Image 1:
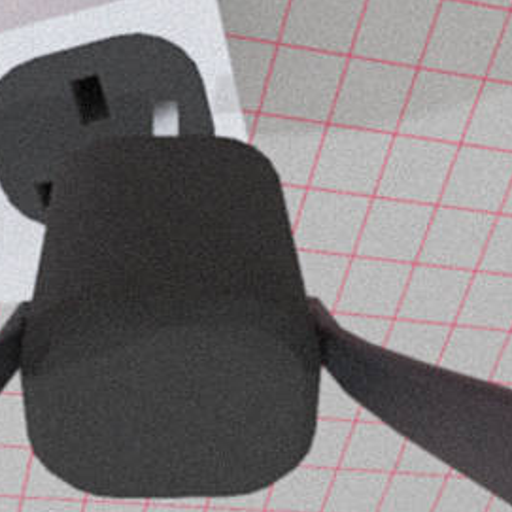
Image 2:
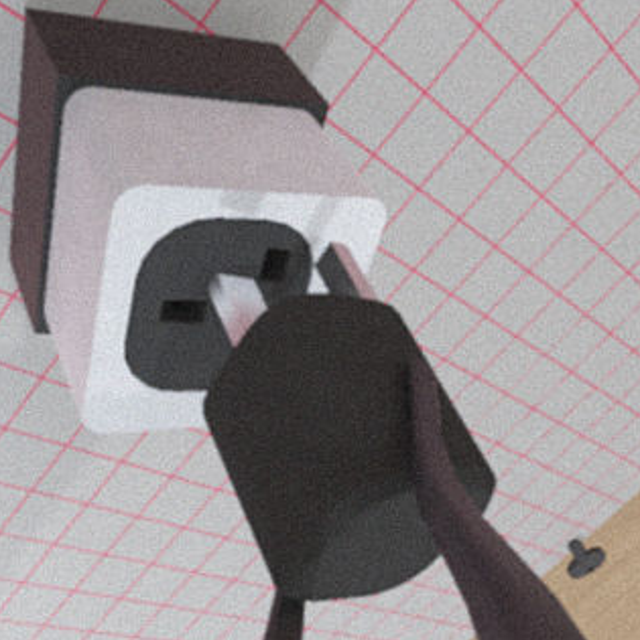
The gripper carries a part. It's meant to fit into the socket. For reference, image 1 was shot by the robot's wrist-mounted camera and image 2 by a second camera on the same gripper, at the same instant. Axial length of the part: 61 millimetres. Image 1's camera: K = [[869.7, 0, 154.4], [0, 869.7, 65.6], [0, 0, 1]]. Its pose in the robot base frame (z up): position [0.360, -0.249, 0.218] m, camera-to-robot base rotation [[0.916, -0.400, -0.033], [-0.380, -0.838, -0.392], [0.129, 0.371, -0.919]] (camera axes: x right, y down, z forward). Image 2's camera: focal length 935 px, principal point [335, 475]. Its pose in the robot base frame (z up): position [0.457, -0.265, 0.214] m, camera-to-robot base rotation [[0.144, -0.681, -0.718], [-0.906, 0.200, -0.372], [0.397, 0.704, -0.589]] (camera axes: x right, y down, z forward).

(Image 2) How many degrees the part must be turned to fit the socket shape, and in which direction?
12° counterclockwise
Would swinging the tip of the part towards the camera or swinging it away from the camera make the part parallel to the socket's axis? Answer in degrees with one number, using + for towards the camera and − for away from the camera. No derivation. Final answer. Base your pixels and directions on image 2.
-8
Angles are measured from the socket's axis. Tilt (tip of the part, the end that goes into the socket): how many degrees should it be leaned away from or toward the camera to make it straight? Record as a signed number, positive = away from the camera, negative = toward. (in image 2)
8°
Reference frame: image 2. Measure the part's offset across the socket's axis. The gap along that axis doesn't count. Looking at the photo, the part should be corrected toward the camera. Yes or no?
No
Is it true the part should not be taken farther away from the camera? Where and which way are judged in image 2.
No
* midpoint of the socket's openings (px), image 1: [101, 134]
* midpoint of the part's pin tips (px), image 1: [166, 154]
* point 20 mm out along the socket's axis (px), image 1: [110, 187]
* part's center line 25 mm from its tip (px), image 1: [167, 238]
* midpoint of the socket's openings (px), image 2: [219, 311]
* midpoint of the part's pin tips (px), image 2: [262, 288]
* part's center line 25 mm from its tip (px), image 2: [310, 384]
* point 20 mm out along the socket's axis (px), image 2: [253, 373]
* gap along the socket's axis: 7 mm
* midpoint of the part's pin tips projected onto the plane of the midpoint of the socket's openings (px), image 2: [249, 266]
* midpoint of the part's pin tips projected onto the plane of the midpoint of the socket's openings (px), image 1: [160, 136]
